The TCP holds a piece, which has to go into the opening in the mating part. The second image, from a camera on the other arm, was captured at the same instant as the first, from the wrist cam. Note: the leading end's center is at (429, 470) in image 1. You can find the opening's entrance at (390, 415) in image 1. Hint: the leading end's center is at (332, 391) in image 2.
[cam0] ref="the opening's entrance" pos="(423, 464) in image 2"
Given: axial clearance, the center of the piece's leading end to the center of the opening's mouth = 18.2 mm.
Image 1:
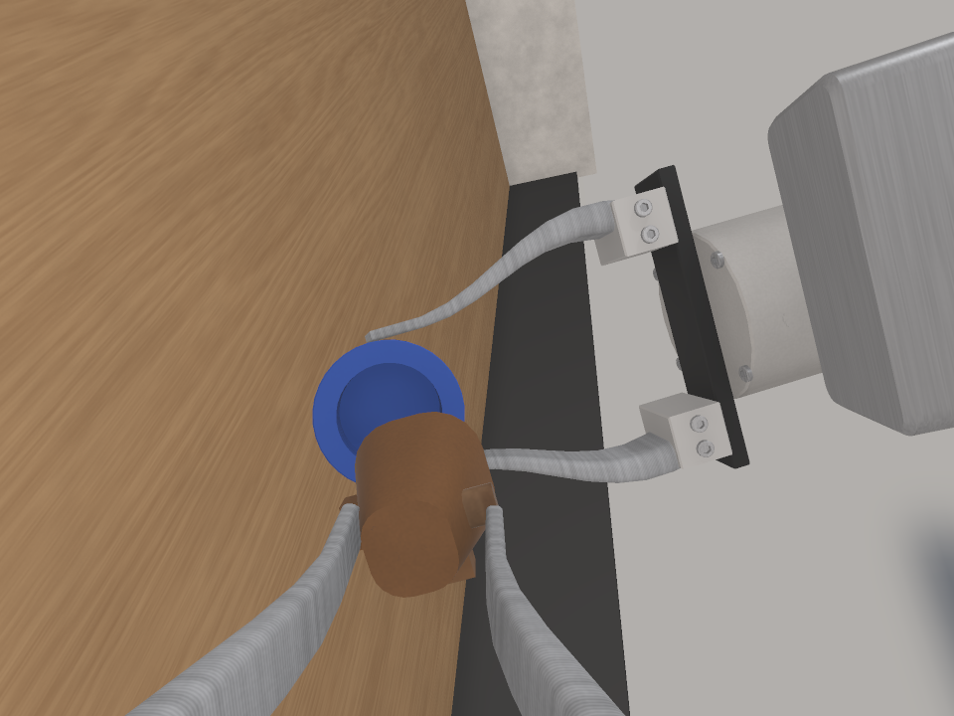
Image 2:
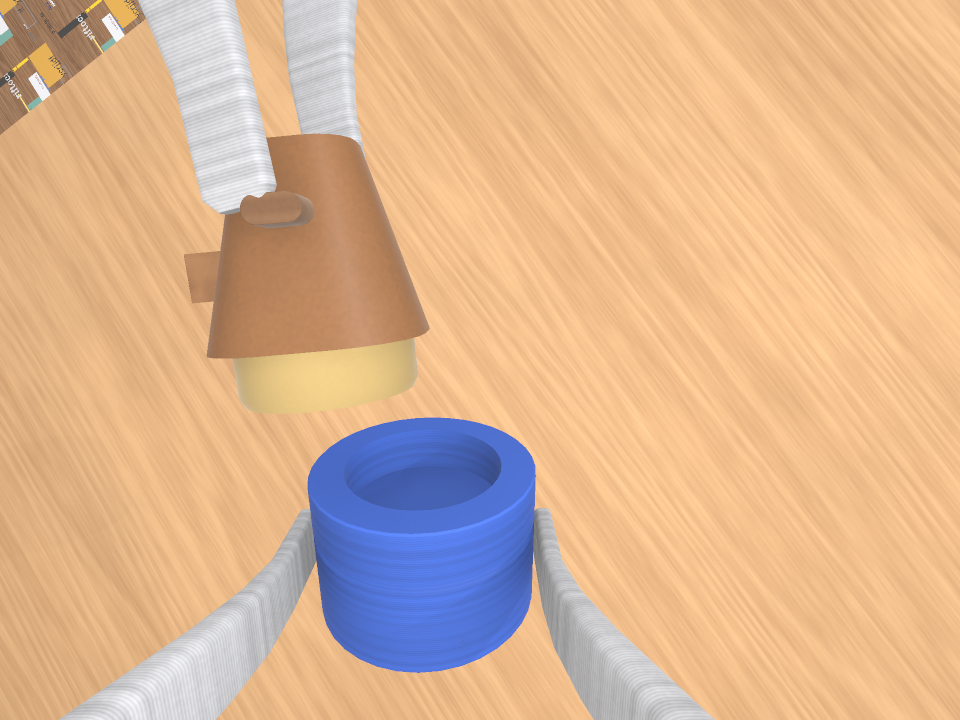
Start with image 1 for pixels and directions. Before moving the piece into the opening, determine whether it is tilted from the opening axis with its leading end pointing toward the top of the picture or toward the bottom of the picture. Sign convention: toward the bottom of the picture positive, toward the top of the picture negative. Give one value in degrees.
-8
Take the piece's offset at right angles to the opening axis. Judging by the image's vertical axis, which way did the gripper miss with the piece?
Down
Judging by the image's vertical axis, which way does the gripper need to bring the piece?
Up
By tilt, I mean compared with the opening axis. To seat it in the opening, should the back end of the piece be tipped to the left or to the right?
right
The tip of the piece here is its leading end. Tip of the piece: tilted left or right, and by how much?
Right by 8°
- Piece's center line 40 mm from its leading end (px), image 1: (410, 548)
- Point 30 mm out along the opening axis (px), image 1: (388, 432)
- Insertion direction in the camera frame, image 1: [-0.15, -0.04, 0.99]
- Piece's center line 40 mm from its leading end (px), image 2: (300, 151)
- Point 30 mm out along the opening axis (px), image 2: (417, 315)
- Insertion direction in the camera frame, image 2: [0.00, 0.94, 0.33]
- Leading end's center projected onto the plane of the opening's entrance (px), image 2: (341, 482)
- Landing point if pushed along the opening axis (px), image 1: (425, 456)
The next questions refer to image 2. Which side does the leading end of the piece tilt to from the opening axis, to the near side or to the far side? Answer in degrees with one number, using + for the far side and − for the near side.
-11
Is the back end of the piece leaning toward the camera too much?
No
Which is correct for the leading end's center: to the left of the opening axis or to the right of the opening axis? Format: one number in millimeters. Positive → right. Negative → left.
-15.5
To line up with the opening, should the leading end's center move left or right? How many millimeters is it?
Right, 15.5 mm
